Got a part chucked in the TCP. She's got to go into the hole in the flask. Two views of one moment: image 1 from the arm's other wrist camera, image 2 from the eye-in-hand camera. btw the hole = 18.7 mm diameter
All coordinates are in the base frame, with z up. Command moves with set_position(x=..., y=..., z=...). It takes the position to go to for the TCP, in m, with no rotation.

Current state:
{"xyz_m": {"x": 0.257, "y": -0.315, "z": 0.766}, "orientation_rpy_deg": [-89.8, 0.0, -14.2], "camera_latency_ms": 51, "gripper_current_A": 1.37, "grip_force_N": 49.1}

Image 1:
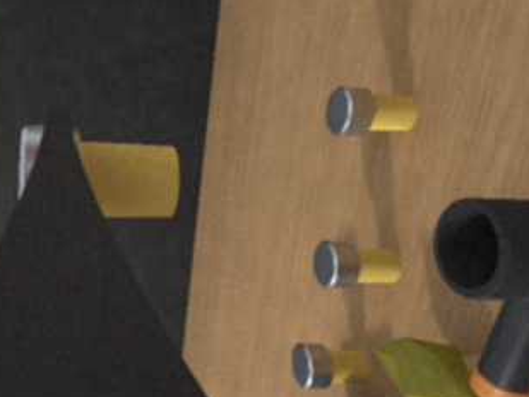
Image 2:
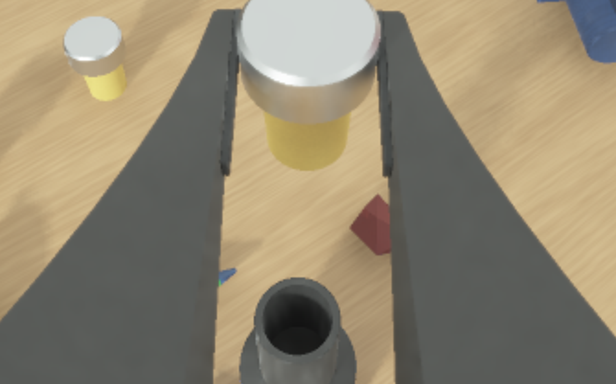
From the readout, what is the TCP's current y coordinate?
-0.315 m
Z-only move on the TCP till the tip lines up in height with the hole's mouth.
set_position(x=0.257, y=-0.315, z=0.700)
